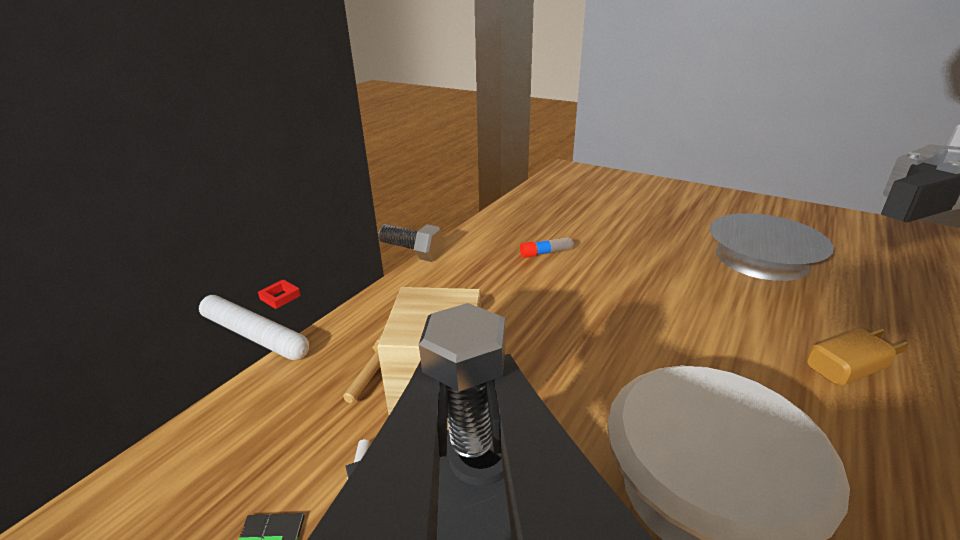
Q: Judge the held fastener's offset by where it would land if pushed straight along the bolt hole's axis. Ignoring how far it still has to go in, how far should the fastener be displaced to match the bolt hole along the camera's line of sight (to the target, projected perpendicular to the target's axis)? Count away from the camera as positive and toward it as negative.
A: +3.5 mm

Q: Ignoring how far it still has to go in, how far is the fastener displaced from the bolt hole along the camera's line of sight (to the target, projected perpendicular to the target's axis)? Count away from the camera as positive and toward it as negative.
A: -3.5 mm

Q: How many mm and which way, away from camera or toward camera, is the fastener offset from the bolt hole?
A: 3.5 mm toward the camera.

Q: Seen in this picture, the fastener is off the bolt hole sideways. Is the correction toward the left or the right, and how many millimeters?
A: Toward the right, 3.2 mm

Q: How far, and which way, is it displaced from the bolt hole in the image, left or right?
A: 3.2 mm left

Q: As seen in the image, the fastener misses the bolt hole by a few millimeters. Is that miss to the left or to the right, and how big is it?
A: To the left, 3.2 mm

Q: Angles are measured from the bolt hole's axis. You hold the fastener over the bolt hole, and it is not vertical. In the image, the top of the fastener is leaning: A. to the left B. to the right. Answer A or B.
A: A

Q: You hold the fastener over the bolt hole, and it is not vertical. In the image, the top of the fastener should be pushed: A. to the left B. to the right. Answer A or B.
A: B

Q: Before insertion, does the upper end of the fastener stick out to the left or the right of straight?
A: left
